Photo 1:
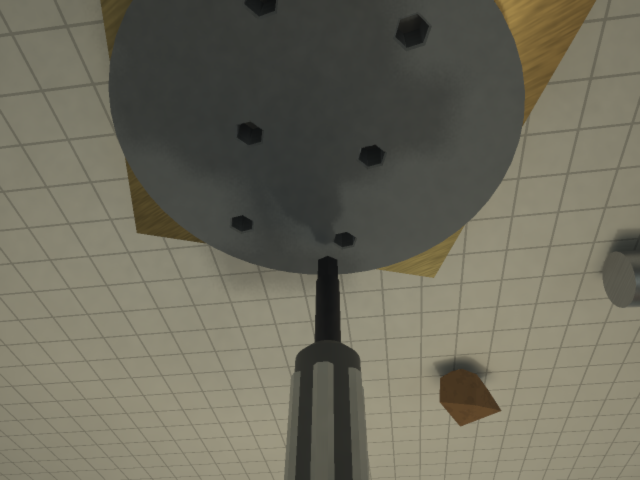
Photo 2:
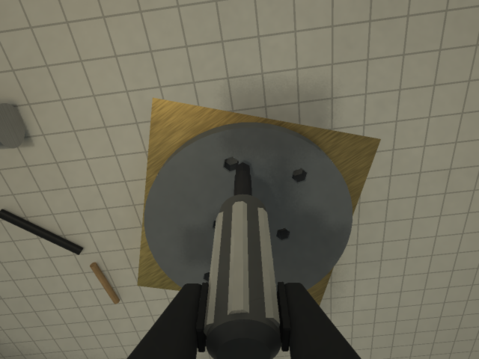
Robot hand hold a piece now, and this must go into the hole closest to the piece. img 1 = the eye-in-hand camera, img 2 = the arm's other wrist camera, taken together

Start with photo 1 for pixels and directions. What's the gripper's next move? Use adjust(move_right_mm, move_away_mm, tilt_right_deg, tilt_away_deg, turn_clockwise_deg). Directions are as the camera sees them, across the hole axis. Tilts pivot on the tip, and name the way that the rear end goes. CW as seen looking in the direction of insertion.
adjust(6.2, -1.5, -2, 4, 11)
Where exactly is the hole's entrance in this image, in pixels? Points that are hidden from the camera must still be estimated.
(344, 240)
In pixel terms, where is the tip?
(327, 262)
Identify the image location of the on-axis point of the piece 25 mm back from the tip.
(327, 315)
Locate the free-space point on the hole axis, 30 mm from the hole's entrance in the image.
(344, 304)
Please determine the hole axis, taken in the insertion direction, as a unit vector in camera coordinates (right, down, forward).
[0.03, -0.72, 0.69]
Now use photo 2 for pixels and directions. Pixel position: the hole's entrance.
(231, 164)
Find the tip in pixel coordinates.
(242, 168)
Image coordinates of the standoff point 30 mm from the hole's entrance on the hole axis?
(231, 187)
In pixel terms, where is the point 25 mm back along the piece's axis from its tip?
(242, 193)
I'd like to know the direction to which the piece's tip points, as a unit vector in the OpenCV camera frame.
[-0.01, -0.47, 0.88]
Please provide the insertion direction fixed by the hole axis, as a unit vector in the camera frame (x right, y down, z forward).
[-0.04, -0.41, 0.91]
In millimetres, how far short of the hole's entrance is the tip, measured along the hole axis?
10.1 mm
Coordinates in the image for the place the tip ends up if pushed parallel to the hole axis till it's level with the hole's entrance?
(242, 161)
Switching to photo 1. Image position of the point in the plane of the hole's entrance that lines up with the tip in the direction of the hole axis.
(328, 243)
